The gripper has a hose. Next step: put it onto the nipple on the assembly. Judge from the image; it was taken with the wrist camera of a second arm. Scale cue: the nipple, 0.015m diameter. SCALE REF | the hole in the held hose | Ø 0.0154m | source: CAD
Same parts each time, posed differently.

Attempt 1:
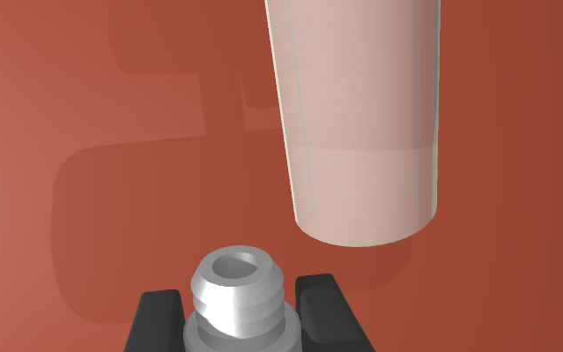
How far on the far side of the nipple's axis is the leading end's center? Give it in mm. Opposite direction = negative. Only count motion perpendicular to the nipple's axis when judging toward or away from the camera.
1
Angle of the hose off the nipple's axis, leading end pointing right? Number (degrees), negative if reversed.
5
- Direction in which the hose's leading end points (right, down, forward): [0.15, 0.81, 0.56]

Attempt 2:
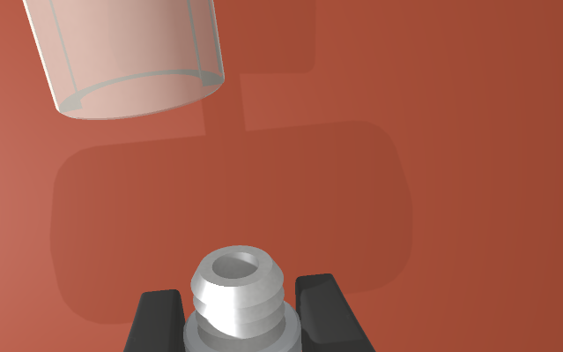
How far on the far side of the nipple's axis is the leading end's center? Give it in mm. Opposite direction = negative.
-4
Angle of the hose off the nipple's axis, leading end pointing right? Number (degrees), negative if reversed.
3
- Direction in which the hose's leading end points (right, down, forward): [0.12, 0.84, 0.53]

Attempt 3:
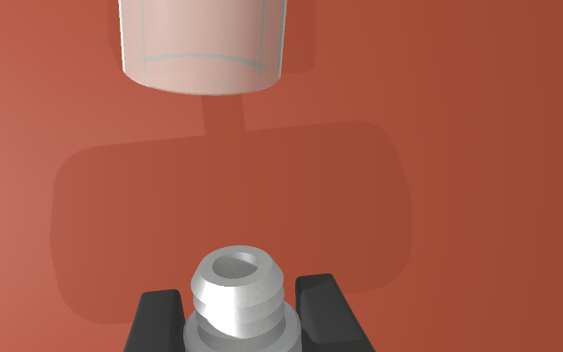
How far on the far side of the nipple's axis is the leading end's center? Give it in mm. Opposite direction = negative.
2
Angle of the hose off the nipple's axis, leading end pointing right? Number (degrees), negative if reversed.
-7
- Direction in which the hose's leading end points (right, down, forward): [-0.07, 0.83, 0.55]

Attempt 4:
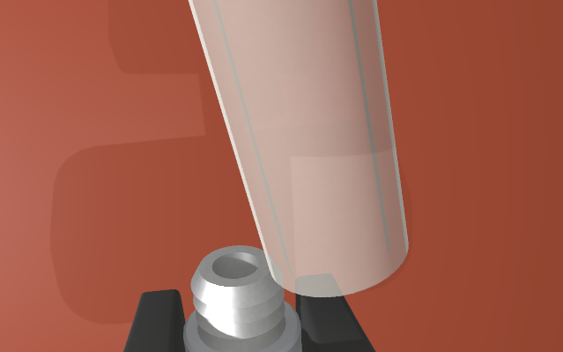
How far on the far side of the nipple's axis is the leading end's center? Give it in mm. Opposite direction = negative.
-4
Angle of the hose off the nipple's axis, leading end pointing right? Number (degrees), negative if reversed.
11
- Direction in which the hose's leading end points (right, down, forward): [0.24, 0.80, 0.55]

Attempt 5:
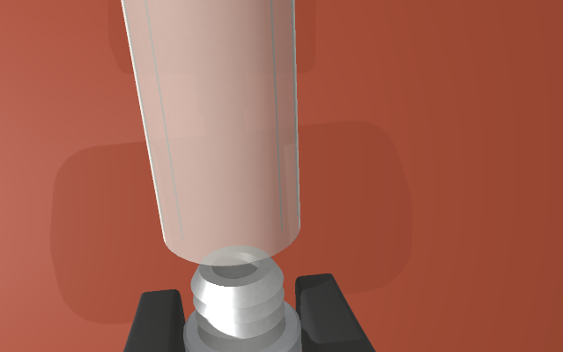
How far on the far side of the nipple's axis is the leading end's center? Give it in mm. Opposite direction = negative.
0
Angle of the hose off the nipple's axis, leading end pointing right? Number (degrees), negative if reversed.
0
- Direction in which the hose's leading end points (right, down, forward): [0.06, 0.83, 0.56]

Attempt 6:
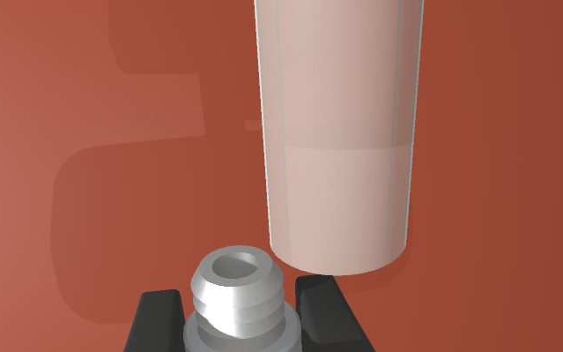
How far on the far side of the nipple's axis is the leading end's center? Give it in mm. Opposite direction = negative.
0
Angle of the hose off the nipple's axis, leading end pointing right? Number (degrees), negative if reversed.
0
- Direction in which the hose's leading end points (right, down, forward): [0.06, 0.85, 0.52]

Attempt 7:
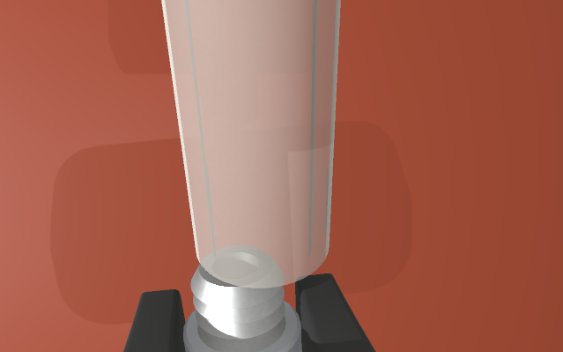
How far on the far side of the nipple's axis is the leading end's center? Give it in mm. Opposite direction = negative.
1
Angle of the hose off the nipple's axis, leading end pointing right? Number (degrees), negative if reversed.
-1
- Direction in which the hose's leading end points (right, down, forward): [0.03, 0.77, 0.64]

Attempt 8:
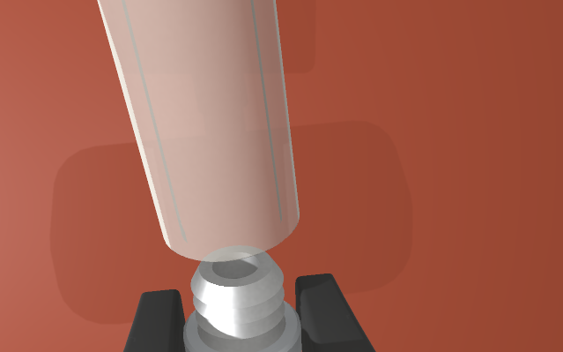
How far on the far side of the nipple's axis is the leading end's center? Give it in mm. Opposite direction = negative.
0
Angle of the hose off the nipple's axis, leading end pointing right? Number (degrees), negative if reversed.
4
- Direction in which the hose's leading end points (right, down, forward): [0.13, 0.80, 0.58]
